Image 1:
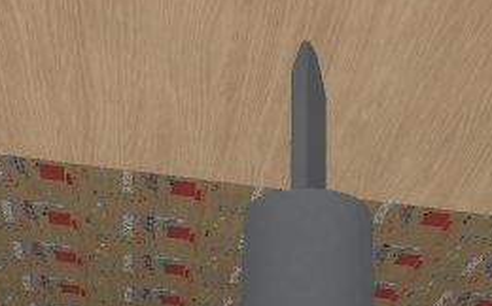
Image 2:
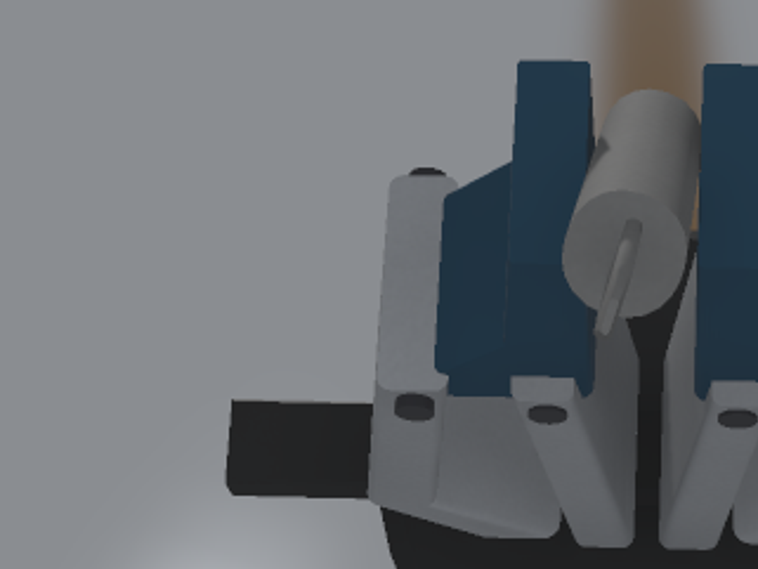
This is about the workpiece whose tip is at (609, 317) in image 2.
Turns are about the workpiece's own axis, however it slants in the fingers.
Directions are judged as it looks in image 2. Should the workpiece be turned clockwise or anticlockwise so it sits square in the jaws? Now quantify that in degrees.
17° anticlockwise
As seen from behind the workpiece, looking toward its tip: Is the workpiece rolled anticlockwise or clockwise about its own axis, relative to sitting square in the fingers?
anticlockwise
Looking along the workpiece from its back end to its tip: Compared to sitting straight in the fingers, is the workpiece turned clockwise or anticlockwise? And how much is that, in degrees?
17° anticlockwise
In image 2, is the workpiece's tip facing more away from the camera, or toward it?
toward
